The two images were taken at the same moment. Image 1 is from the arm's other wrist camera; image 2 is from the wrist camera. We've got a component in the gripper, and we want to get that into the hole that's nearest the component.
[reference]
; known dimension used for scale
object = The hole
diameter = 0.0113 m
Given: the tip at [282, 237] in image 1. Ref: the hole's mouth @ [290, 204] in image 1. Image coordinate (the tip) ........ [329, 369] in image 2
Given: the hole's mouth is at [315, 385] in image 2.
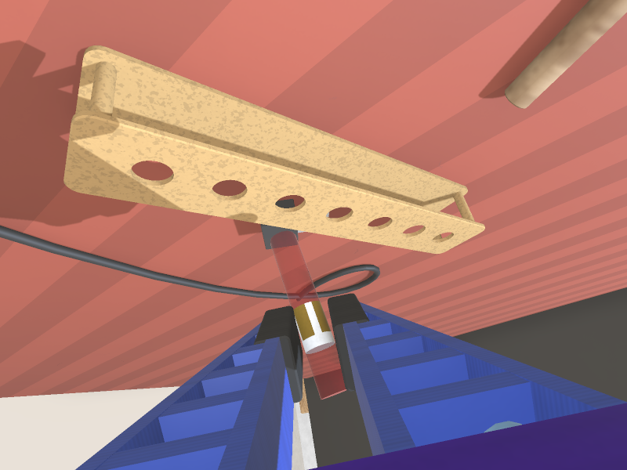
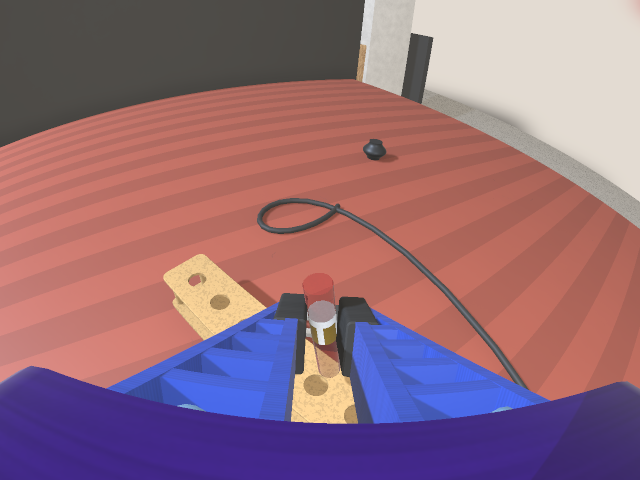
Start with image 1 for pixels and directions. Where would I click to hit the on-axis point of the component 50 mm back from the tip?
[331, 380]
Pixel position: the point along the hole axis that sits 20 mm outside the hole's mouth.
[299, 253]
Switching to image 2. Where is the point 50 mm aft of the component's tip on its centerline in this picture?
[319, 292]
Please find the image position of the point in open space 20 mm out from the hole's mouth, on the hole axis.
[318, 364]
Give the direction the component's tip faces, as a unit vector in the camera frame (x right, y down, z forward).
[0.08, 0.79, 0.61]
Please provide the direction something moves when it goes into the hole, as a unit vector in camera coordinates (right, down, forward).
[-0.07, 0.78, 0.62]
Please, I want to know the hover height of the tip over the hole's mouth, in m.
0.012 m
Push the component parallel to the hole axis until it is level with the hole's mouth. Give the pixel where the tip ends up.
[327, 380]
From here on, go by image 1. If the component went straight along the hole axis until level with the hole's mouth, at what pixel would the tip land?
[277, 210]
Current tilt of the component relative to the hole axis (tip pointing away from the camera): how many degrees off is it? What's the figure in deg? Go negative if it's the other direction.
0
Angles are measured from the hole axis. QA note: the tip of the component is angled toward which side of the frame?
Left
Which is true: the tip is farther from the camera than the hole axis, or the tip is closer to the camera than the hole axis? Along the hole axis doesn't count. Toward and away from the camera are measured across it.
Farther
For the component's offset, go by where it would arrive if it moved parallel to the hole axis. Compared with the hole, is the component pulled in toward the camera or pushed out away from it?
Pushed out
